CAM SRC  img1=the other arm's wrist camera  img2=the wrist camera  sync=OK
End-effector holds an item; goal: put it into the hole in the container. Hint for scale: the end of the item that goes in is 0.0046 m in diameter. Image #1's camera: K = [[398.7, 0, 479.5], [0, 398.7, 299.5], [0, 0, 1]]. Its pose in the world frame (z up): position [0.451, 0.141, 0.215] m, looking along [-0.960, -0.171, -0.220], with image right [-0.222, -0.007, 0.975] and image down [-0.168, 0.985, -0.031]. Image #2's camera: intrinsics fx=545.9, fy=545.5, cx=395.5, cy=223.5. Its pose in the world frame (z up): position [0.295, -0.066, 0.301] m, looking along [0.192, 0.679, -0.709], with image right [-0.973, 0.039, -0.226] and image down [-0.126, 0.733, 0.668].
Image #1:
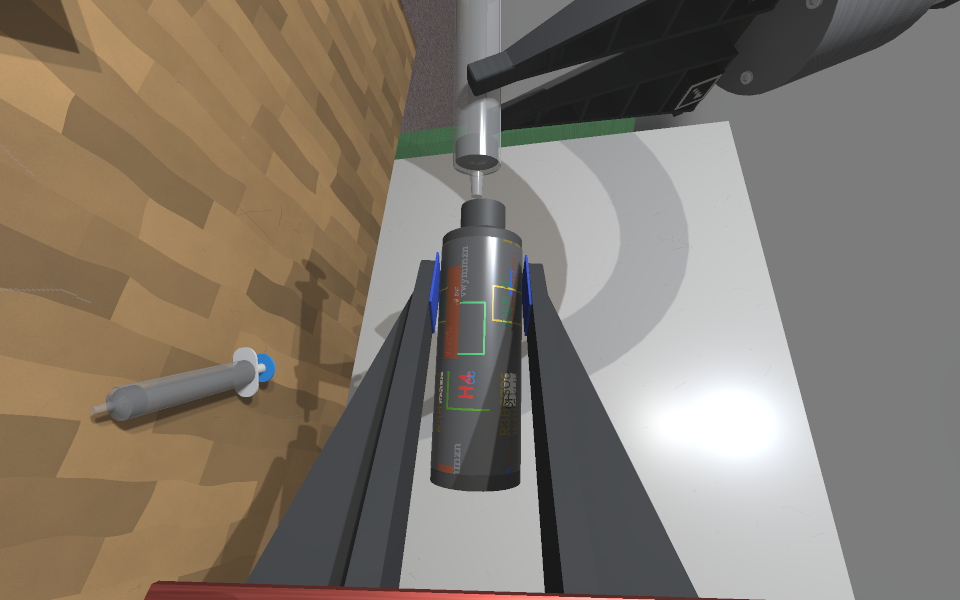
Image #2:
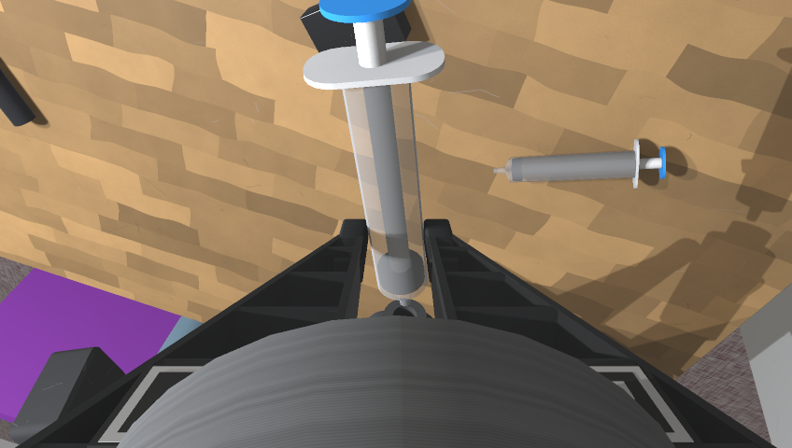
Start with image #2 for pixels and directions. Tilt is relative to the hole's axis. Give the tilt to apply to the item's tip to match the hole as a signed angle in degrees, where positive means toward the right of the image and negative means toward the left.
-5.5°

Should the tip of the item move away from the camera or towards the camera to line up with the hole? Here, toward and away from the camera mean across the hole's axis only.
Towards

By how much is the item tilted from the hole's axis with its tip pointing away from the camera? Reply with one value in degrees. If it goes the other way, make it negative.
-1.2

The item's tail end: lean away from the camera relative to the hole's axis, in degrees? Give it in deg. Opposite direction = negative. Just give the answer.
1.2
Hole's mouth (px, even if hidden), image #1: (483, 208)
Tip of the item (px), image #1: (476, 196)
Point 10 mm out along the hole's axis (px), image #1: (484, 181)
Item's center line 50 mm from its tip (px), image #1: (477, 62)
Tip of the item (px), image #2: (405, 302)
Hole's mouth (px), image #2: (404, 315)
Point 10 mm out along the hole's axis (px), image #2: (405, 297)
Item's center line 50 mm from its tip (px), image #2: (390, 190)
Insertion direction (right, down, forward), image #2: [0.00, 0.72, 0.70]
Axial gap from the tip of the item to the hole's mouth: 0.4 cm
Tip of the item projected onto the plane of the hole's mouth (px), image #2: (405, 309)
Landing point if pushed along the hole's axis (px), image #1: (476, 208)
